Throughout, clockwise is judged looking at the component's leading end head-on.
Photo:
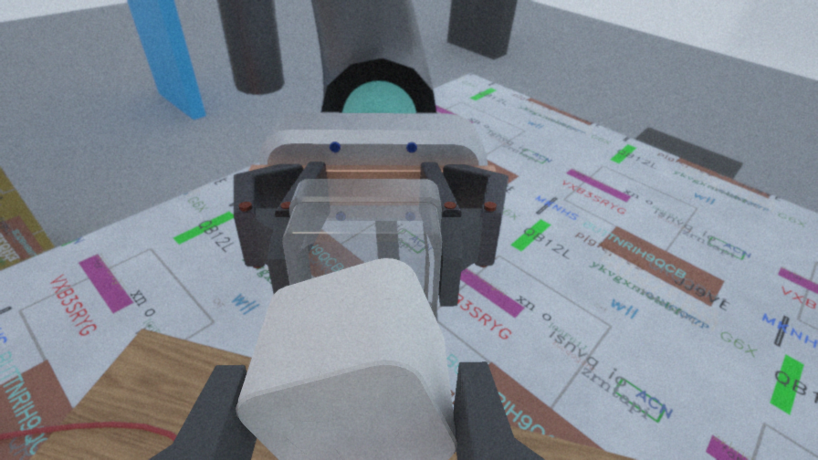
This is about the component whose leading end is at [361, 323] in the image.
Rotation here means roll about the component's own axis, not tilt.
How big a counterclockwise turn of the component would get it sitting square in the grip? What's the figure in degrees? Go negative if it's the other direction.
+20
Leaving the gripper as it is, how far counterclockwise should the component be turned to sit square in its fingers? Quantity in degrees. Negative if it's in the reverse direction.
+20
